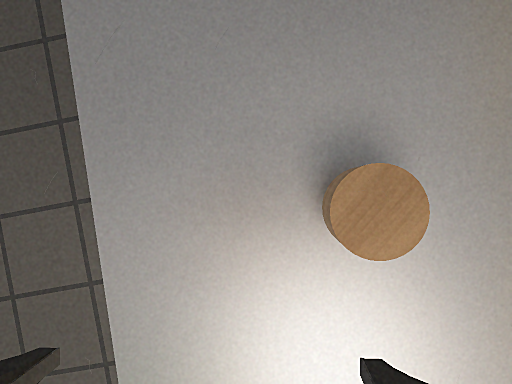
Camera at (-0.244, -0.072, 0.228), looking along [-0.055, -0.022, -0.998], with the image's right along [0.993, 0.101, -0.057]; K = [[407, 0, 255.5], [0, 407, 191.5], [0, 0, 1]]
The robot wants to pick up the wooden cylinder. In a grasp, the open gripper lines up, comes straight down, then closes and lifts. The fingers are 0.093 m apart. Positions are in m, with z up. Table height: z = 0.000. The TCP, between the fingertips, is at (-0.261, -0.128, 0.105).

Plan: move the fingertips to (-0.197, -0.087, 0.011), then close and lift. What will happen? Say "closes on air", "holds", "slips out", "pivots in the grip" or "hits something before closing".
holds

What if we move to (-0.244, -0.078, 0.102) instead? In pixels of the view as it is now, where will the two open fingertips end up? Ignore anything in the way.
(130, 203) and (431, 206)

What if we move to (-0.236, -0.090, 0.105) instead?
(149, 243) and (457, 248)

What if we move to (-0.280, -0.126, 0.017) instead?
(114, 277) and (289, 282)

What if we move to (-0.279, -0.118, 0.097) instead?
(23, 309) and (301, 317)

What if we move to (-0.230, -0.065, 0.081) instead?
(193, 169) and (454, 171)
